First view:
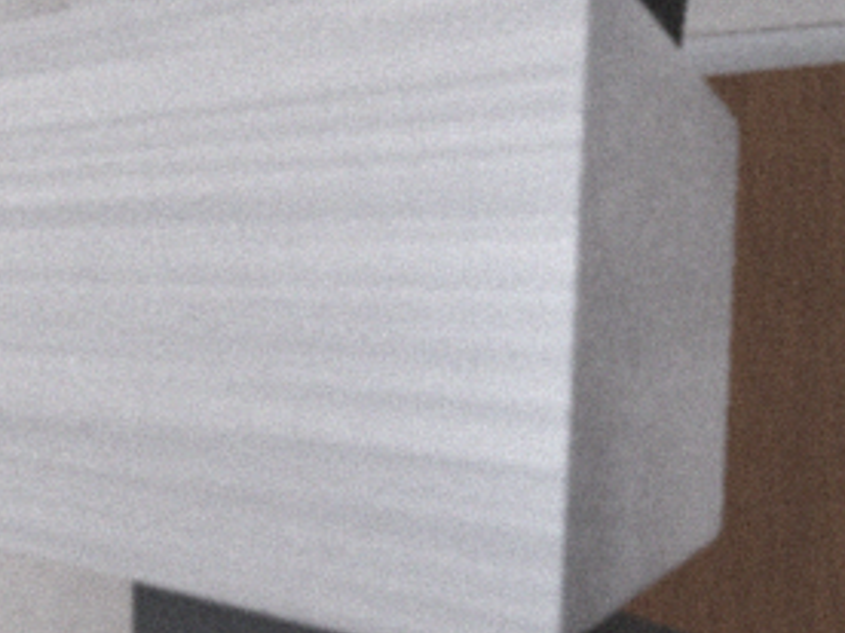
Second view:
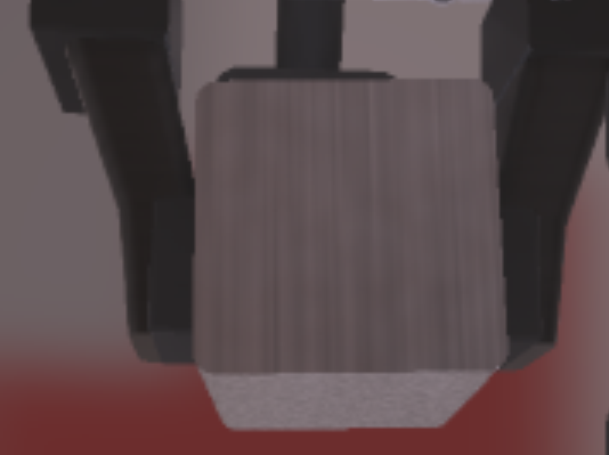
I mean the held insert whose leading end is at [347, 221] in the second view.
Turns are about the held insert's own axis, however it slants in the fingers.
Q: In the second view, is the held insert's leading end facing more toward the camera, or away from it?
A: Toward

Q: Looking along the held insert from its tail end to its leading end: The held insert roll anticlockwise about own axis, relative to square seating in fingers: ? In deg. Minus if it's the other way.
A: -2
